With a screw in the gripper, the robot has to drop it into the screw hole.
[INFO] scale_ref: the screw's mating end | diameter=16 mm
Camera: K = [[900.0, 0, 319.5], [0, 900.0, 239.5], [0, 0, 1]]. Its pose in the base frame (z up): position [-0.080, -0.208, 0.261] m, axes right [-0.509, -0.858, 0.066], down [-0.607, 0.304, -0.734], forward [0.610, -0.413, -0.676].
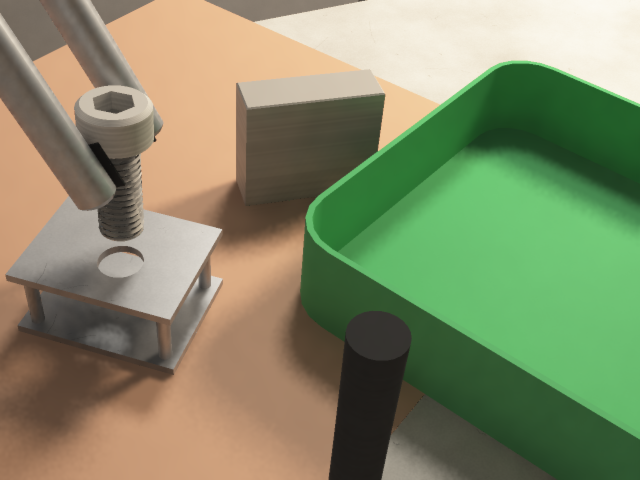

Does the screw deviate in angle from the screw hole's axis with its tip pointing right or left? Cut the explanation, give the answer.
left
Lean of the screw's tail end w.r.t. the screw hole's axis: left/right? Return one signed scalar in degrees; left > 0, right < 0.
-2
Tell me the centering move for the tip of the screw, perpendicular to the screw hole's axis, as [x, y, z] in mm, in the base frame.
[-2.2, 2.5, 0.0]
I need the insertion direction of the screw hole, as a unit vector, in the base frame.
[0.00, 0.00, -1.00]
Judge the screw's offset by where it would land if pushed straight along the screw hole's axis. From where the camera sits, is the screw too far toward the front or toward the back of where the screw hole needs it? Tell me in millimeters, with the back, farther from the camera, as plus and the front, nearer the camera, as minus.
+2.9 mm
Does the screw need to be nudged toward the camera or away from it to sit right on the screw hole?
Toward it
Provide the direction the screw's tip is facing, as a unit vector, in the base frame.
[-0.05, 0.05, -1.00]
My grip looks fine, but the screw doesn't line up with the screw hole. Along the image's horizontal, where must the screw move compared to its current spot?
To the left of it.
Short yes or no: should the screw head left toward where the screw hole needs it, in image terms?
Yes
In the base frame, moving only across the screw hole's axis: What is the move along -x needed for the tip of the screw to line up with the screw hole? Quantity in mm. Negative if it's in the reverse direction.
2.2
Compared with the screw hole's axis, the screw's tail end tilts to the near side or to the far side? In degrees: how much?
far side, 3°
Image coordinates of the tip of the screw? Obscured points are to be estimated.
(121, 228)
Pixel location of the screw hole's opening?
(120, 261)
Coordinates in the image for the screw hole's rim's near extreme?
(122, 277)
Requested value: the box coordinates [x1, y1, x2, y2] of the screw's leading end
[100, 216, 142, 241]
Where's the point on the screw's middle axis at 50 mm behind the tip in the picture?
(113, 106)
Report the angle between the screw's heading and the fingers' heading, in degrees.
29°
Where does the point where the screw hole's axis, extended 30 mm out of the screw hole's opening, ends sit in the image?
(113, 198)
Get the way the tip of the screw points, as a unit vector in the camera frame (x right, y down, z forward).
[-0.09, 0.78, 0.62]
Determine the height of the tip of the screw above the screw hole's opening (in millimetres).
13.2 mm
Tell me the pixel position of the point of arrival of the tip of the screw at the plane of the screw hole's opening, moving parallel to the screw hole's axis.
(124, 255)
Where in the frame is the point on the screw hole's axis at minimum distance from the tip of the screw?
(117, 234)
